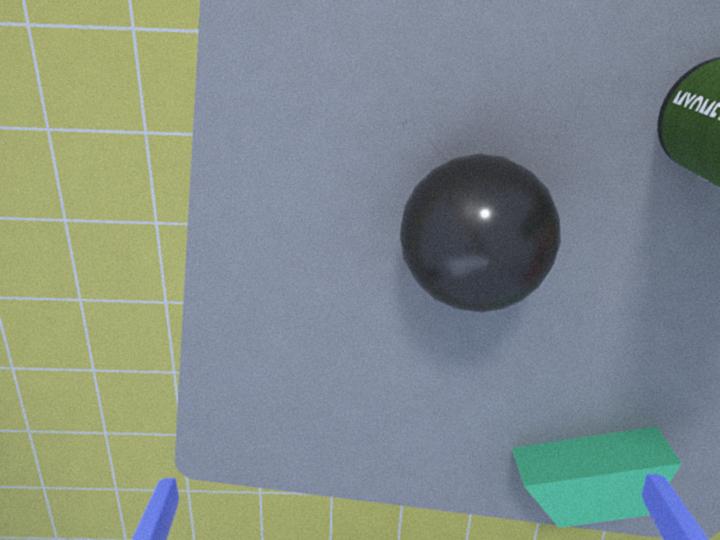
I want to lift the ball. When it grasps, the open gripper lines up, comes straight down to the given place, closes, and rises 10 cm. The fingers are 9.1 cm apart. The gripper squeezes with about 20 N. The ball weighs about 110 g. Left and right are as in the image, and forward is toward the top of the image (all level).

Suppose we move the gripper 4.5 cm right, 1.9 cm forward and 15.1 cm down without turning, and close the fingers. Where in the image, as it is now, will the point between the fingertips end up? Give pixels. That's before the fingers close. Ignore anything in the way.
(492, 170)

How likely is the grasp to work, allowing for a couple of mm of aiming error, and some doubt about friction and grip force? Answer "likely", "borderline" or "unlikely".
unlikely

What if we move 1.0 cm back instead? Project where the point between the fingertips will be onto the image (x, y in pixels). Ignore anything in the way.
(409, 523)

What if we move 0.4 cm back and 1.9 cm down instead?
(401, 433)
